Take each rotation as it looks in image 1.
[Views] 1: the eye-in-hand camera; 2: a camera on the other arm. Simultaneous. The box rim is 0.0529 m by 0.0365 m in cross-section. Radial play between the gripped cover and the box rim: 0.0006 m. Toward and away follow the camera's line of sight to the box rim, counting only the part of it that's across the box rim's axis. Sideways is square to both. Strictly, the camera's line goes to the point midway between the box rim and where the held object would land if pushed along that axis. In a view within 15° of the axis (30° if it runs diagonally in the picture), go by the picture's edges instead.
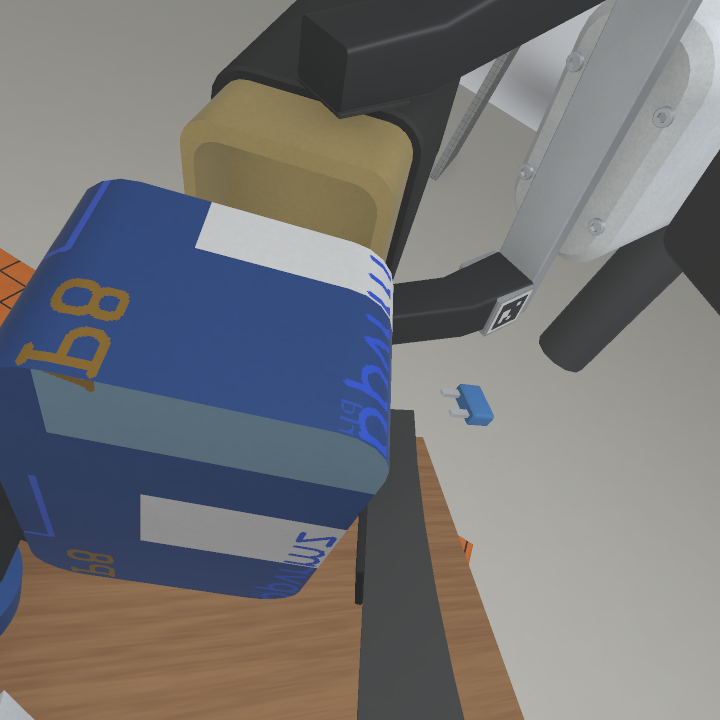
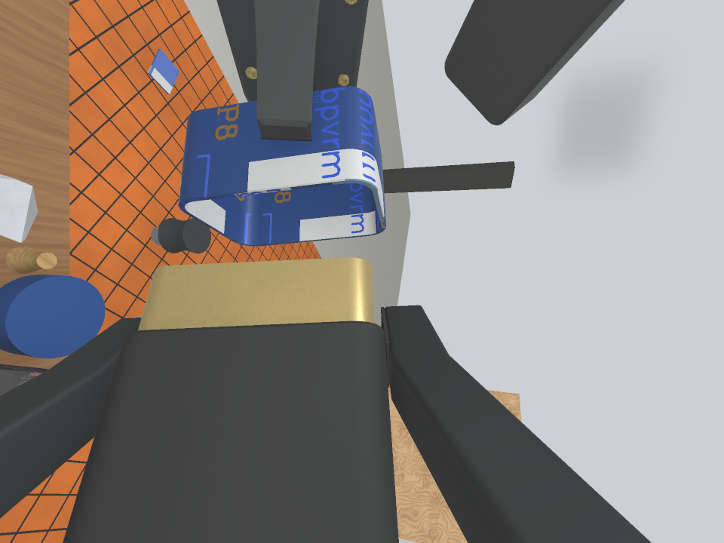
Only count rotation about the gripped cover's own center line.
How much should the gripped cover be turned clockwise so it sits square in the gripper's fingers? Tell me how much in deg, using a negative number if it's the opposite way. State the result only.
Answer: -17
